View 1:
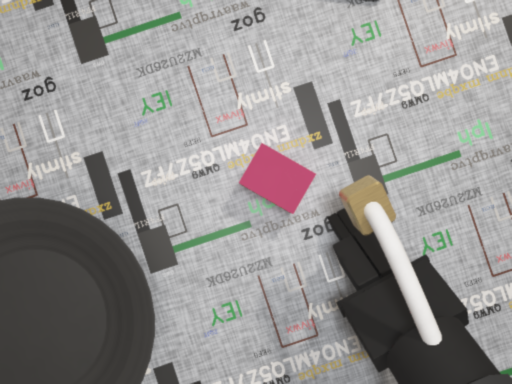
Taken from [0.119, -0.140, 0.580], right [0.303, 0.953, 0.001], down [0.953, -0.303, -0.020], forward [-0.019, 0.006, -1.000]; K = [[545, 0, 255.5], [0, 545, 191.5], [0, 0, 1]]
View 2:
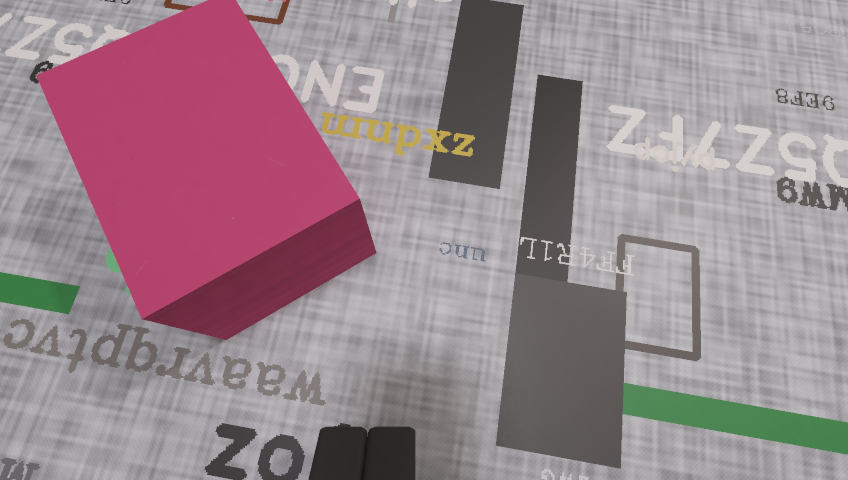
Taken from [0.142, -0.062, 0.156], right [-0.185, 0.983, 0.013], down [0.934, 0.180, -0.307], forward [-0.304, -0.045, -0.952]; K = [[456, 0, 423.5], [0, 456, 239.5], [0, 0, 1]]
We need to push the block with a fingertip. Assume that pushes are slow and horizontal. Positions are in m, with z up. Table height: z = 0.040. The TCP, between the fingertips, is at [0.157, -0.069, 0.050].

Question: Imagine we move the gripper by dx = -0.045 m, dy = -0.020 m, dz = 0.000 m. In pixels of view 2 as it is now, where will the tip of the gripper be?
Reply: [330, 237]

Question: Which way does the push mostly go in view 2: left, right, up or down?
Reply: up

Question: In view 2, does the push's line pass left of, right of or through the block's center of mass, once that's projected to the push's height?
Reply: Right of it

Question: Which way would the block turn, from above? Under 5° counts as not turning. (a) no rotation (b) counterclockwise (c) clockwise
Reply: b

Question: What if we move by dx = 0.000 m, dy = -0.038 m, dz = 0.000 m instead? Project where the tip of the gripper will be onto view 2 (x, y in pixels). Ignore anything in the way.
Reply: [197, 419]
